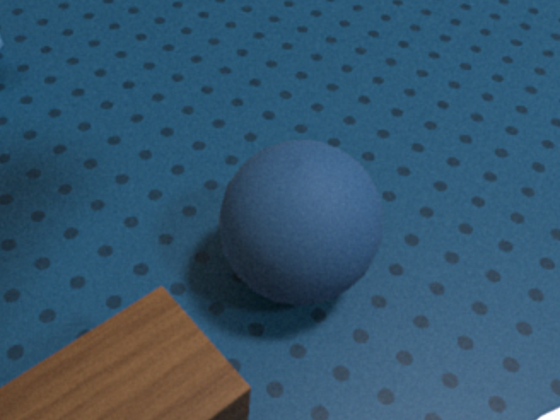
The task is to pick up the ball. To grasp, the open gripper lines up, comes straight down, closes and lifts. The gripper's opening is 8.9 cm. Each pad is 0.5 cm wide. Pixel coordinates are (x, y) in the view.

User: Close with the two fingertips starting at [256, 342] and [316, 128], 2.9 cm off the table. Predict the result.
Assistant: It's held firmly, and lifts cleanly.
